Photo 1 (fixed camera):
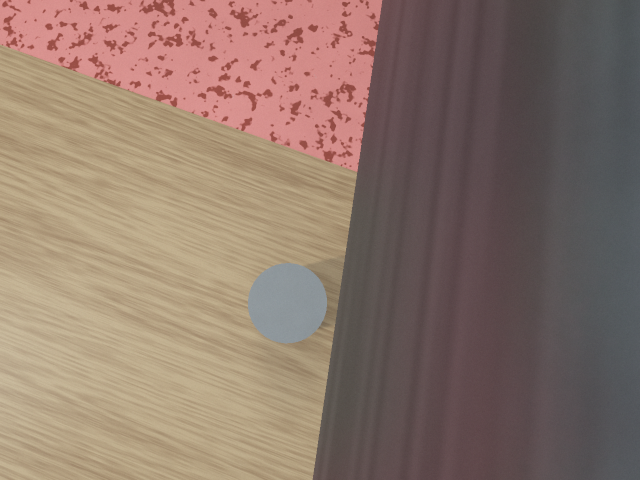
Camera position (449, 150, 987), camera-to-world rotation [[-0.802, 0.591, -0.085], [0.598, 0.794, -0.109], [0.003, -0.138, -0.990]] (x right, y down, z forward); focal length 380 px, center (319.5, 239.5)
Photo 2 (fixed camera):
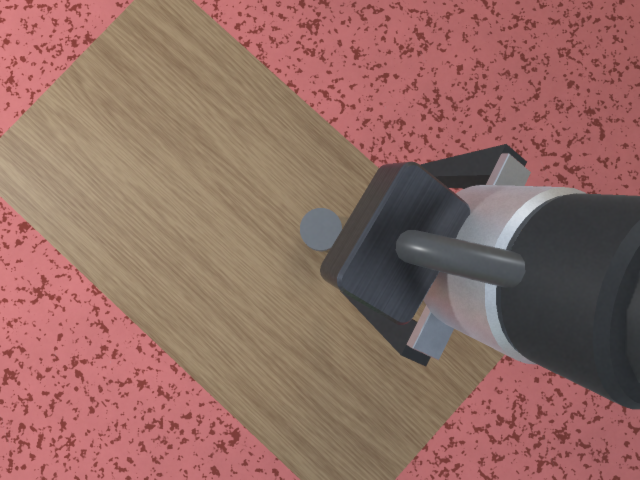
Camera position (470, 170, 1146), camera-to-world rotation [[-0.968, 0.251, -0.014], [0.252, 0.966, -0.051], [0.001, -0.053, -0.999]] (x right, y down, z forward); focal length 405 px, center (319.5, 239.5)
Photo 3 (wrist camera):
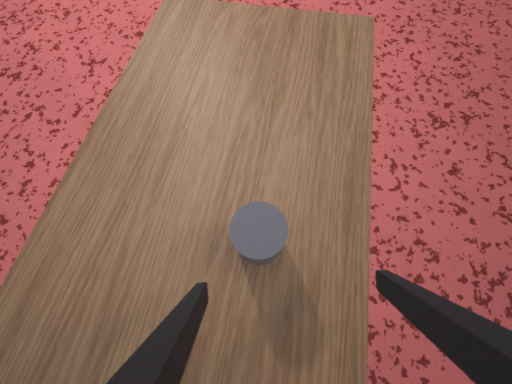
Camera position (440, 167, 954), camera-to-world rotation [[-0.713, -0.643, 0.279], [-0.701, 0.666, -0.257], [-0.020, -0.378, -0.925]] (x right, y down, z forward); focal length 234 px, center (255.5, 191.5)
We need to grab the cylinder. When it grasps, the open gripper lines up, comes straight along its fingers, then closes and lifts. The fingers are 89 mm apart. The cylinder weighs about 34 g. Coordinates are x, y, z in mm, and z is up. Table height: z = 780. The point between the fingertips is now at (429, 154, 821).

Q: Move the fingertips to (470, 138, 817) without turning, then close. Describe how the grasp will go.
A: It's held firmly, and lifts cleanly.

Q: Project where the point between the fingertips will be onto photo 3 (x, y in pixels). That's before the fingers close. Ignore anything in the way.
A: (258, 213)

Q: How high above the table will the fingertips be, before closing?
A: 37 mm
